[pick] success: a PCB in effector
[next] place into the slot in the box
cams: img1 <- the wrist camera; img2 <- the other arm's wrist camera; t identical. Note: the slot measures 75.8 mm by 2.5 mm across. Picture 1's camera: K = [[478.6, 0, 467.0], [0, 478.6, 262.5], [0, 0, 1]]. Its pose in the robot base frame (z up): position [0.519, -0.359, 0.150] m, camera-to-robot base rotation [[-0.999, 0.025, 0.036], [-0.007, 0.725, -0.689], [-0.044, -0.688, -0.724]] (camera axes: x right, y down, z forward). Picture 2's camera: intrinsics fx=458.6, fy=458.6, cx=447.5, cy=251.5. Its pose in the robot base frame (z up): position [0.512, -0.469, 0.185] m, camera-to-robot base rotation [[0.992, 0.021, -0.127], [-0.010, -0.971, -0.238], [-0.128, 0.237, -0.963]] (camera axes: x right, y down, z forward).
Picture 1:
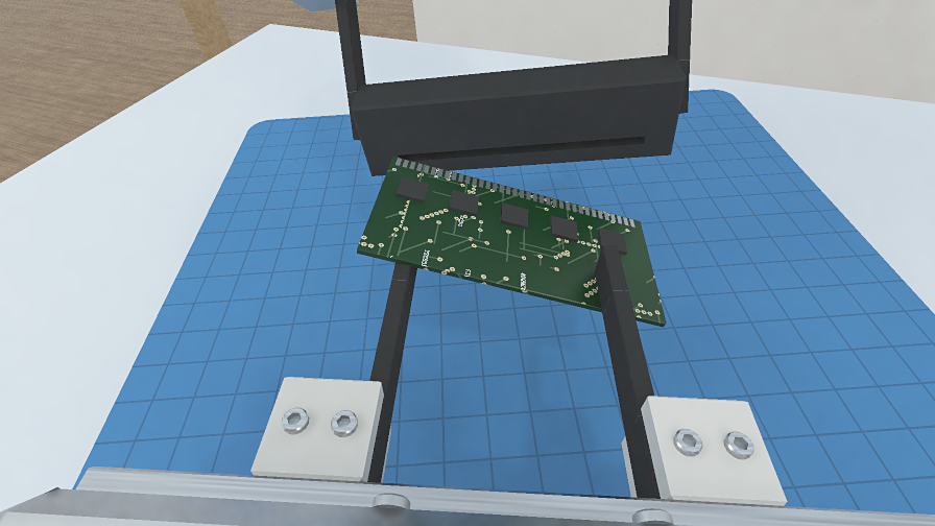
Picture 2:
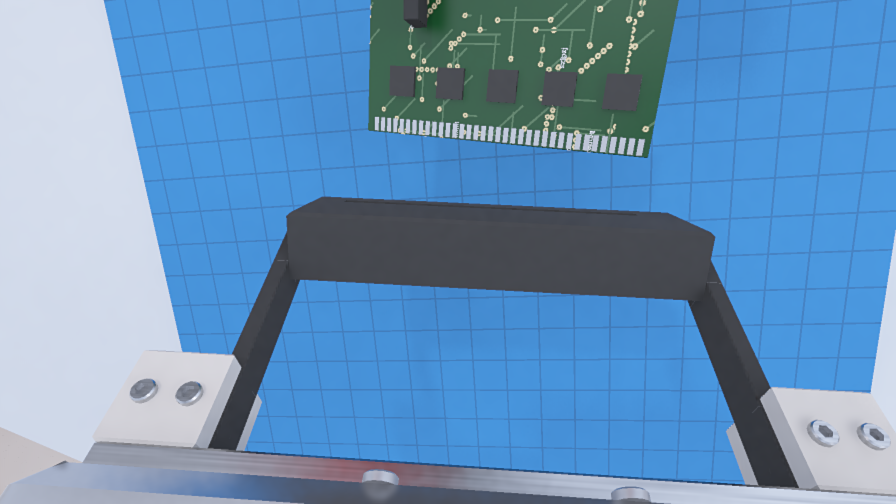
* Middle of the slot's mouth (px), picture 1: [517, 149]
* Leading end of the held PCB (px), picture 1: [519, 191]
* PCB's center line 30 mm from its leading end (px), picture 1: [516, 262]
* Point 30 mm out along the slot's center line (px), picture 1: [519, 210]
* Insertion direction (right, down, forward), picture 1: [0.06, -0.71, 0.71]
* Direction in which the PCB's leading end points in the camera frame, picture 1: [0.10, -0.69, 0.72]
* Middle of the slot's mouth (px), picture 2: [489, 207]
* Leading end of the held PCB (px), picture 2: [492, 142]
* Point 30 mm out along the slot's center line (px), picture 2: [497, 85]
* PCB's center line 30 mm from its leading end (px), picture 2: [505, 14]
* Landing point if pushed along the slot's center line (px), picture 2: [488, 205]
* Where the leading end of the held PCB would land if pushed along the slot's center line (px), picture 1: [518, 160]
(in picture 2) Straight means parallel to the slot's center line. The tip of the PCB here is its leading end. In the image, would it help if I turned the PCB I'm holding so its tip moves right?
Yes
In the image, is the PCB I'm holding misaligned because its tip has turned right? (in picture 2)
No
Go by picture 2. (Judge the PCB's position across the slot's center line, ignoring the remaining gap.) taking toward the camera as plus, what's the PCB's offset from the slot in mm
-3.8 mm
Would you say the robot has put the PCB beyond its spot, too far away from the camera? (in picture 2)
Yes
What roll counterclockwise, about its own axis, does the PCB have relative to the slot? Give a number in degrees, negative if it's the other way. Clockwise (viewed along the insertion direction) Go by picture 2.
-21
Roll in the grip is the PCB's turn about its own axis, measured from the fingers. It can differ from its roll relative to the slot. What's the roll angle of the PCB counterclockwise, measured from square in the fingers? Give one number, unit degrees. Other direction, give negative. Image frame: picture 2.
-13
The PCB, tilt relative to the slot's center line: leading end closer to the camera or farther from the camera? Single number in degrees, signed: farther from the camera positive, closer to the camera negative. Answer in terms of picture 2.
1
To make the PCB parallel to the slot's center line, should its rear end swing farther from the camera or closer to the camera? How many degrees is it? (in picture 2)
Farther, 1 degree
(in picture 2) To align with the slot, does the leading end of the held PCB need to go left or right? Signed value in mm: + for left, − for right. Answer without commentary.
-0.2
